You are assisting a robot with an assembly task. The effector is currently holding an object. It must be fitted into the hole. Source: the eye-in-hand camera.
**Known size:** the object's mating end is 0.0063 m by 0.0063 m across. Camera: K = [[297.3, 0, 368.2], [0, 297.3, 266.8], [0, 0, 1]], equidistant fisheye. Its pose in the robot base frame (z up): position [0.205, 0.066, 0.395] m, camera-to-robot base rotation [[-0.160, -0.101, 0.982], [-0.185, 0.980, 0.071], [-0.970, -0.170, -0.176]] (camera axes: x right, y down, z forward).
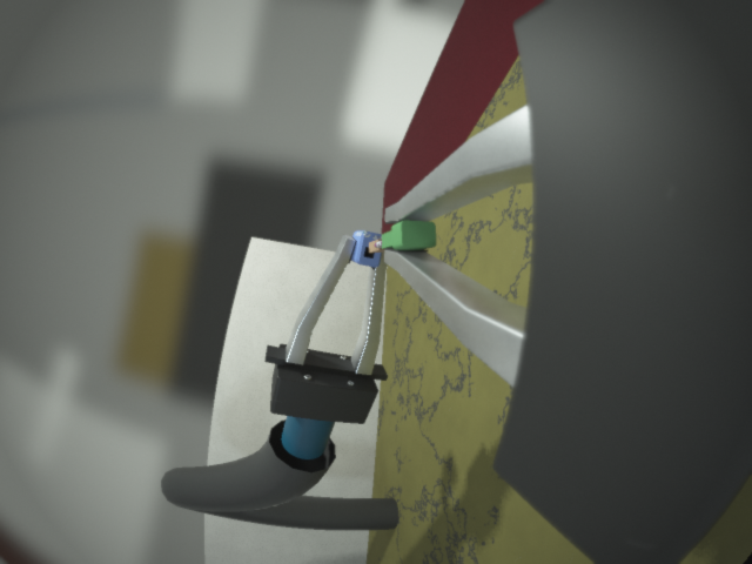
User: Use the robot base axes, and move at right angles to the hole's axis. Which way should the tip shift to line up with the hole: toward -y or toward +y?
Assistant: +y
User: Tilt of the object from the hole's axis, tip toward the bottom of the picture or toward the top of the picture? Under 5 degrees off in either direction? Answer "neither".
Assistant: down
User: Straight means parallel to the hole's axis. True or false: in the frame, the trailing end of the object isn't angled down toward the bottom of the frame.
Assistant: True
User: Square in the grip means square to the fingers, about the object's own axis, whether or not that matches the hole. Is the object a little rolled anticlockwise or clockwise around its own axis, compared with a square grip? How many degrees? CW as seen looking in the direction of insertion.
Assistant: Hard to tell from this view: probably between 12 degrees clockwise and 18 degrees anticlockwise. I'd look again from closer, or from another side.
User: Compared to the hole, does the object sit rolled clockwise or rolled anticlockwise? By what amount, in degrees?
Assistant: Hard to tell from this view: probably between 2 degrees anticlockwise and 33 degrees anticlockwise. A closer look or another angle would help.
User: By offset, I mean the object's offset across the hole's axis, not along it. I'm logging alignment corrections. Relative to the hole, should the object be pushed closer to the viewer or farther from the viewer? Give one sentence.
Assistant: It should be pushed farther from the viewer.
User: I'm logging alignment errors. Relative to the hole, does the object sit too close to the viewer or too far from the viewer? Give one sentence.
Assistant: It sits too close to the viewer.
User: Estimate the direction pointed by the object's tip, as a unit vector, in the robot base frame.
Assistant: [0.98, 0.16, 0.13]
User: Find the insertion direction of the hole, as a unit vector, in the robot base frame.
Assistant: [0.99, 0.00, 0.11]
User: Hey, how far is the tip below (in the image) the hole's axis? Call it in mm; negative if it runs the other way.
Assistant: -3.7
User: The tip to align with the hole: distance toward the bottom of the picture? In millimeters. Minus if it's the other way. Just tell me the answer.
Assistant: 3.7
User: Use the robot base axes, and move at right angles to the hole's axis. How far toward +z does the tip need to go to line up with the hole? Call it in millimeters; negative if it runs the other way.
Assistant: -1.7
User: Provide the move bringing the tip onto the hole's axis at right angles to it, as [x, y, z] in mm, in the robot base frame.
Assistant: [0.2, 3.8, -1.7]
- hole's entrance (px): (369, 252)
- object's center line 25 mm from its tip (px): (389, 243)
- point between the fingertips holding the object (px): (399, 235)
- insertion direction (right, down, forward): [-0.26, -0.12, 0.96]
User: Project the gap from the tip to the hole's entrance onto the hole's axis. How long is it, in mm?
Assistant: Hard to tell at this size: probably 0 to 16 mm. A closer look would help.
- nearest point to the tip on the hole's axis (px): (375, 254)
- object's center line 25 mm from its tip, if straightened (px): (387, 250)
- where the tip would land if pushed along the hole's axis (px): (368, 246)
